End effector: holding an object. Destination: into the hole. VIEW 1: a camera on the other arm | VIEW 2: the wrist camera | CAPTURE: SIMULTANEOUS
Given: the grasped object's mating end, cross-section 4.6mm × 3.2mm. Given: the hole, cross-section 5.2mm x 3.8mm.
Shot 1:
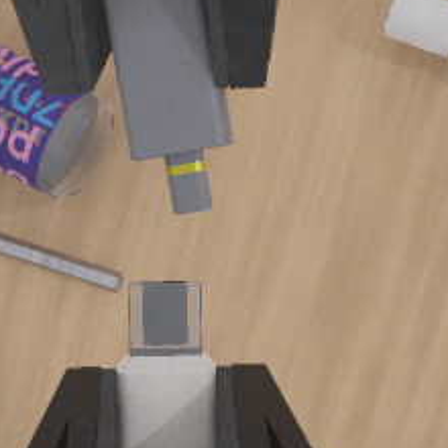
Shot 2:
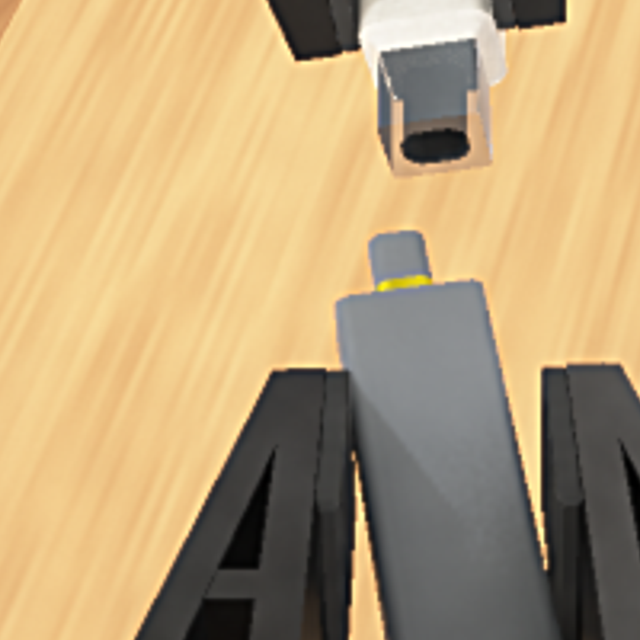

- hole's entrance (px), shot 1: [164, 282]
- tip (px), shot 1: [193, 212]
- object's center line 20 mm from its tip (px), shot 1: [164, 43]
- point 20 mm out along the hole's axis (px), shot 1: [160, 110]
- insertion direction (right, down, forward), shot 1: [0.02, 1.00, 0.05]
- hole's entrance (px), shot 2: [435, 146]
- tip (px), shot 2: [395, 243]
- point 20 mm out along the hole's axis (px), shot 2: [439, 356]
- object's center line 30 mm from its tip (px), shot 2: [460, 581]
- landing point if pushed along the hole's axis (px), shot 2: [395, 162]
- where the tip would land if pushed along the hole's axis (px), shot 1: [195, 281]

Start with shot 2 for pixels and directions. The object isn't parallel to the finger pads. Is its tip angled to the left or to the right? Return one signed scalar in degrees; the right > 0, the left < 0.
-9

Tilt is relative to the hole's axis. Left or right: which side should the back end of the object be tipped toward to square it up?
Left

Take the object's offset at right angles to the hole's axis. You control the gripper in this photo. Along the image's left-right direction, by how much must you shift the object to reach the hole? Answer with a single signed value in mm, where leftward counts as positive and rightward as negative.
-3.3 mm

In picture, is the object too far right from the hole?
No

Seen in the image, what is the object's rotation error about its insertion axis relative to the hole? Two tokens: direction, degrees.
clockwise 11

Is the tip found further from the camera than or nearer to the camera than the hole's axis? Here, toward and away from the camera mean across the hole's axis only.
further
